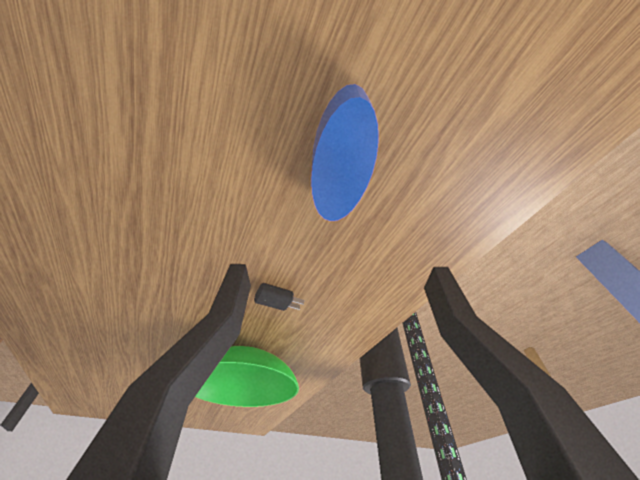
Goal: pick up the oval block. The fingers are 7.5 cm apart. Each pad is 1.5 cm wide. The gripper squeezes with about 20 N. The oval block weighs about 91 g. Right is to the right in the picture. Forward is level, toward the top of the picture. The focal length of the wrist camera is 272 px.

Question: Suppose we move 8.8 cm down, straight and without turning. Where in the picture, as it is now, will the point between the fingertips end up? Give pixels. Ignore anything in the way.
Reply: (331, 173)

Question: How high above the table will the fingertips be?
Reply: 4.8 cm

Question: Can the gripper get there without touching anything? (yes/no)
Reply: yes
